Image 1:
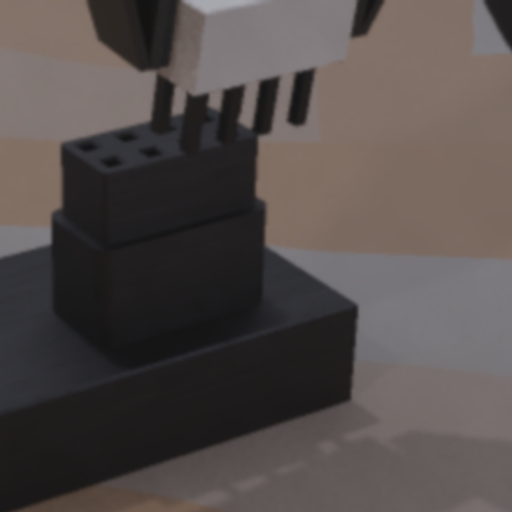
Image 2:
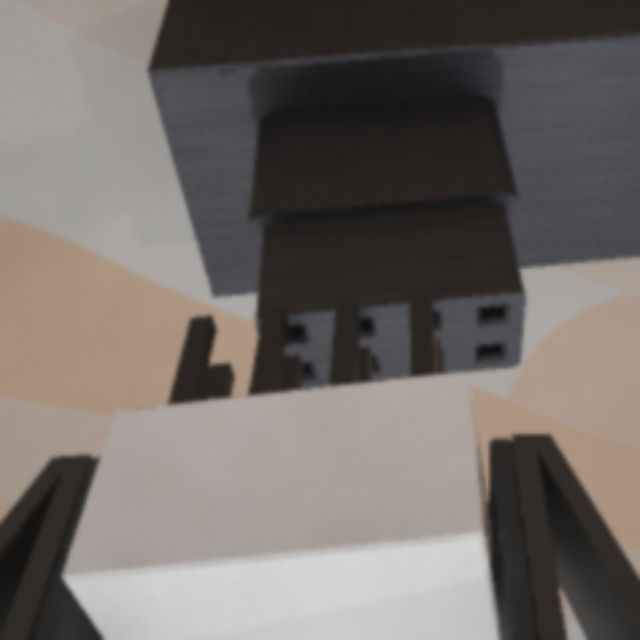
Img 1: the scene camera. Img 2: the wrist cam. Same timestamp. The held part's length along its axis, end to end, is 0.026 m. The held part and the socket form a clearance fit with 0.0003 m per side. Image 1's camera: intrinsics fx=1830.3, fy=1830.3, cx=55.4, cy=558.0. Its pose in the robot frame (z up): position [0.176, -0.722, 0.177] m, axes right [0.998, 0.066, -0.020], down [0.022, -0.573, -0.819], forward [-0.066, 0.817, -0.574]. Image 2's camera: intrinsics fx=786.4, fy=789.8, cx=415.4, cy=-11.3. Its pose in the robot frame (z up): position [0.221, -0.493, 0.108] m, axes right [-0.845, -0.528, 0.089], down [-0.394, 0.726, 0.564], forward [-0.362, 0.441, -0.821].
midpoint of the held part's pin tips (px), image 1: (228, 127)
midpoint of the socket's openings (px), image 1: (159, 139)
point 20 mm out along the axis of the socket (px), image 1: (161, 25)
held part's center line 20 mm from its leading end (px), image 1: (245, 14)
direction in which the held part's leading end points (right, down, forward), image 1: [-0.08, 0.78, 0.62]
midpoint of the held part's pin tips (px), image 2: (319, 334)
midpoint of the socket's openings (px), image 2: (394, 344)
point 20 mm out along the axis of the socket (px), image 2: (407, 530)
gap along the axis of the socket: 3.4 mm
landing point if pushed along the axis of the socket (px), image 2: (319, 307)
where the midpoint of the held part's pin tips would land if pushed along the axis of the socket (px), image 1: (227, 145)
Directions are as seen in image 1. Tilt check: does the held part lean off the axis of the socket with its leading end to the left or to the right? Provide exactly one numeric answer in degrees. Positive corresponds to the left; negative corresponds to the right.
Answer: 6
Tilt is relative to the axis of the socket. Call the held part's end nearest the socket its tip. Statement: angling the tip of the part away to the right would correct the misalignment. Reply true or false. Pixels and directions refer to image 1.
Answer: true
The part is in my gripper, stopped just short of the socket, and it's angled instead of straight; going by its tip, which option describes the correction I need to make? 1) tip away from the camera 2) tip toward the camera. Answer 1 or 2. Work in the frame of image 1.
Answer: 2
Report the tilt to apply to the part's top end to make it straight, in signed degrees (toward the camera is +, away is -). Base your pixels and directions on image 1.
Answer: -3°
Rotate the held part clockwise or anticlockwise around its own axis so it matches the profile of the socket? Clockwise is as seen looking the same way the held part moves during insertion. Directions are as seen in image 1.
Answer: clockwise
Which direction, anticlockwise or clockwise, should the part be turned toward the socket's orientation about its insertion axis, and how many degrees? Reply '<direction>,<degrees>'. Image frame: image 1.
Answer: clockwise,6
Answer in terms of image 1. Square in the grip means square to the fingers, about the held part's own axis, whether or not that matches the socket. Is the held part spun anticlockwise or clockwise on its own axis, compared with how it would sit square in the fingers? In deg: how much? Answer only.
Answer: anticlockwise, 6 degrees
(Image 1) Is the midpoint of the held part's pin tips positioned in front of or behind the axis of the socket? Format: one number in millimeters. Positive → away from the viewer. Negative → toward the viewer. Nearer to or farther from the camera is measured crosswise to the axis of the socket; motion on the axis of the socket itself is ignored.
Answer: -2.8
